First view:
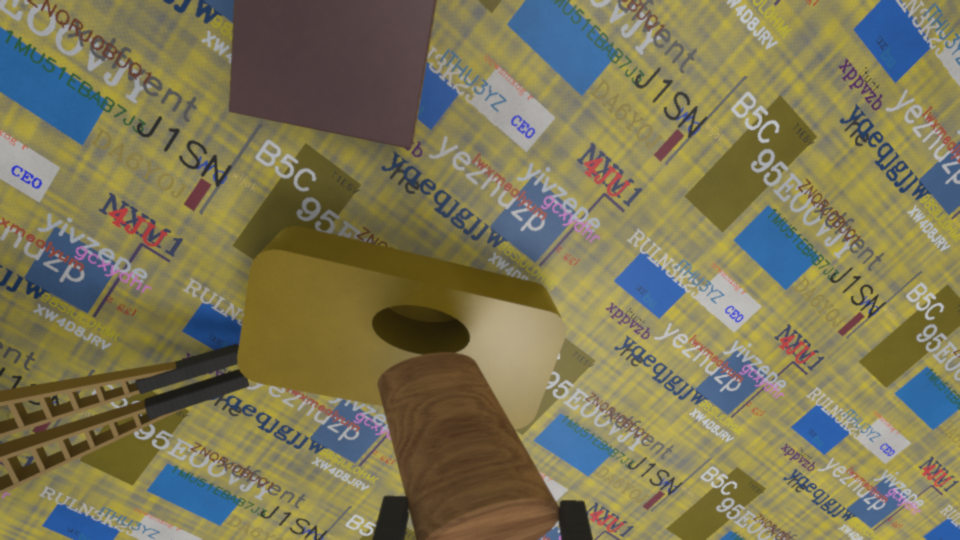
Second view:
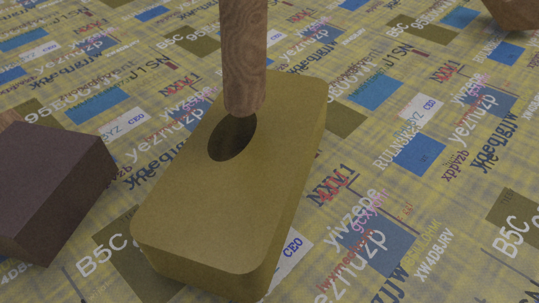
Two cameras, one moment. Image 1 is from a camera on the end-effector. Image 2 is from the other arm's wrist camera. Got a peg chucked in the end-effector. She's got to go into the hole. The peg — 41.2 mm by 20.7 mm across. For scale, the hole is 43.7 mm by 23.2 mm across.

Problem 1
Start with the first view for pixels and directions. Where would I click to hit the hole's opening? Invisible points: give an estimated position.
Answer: (421, 330)
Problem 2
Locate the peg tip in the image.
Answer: (428, 374)
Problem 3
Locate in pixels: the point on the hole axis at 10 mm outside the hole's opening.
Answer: (421, 342)
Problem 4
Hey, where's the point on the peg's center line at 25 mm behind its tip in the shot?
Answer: (444, 412)
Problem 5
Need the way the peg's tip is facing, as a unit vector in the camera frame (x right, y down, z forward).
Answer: [-0.32, -0.39, 0.87]
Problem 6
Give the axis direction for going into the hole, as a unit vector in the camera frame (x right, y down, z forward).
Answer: [-0.08, -0.35, 0.93]
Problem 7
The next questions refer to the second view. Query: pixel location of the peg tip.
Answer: (245, 99)
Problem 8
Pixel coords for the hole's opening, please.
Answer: (233, 132)
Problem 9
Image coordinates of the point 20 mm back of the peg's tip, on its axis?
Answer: (244, 61)
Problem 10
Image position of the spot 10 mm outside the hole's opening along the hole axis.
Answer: (230, 119)
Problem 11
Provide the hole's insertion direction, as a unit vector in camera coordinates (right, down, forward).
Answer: [0.04, 0.67, 0.74]
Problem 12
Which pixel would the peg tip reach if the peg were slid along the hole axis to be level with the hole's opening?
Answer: (248, 129)
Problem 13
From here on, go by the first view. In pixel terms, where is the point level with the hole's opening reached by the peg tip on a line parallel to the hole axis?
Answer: (428, 347)
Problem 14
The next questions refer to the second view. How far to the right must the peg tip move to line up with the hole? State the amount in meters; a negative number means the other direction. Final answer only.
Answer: -0.0089
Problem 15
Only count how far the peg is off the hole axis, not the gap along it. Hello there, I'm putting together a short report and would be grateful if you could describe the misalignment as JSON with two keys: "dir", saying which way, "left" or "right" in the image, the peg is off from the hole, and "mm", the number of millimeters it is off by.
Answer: {"dir": "right", "mm": 8.9}
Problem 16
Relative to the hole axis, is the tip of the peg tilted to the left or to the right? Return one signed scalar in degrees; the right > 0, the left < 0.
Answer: -6
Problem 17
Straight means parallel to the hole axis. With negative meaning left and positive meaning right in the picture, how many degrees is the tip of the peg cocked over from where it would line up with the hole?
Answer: -6°
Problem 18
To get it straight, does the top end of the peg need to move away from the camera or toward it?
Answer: Toward
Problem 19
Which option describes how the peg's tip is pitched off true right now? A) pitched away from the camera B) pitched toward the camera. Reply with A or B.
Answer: B
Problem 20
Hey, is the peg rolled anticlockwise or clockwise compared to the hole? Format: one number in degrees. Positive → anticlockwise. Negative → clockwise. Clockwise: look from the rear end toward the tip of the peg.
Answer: 15
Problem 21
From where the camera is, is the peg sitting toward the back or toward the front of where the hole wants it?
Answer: back
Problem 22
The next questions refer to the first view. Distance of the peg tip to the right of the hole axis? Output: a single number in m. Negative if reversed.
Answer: 0.0033
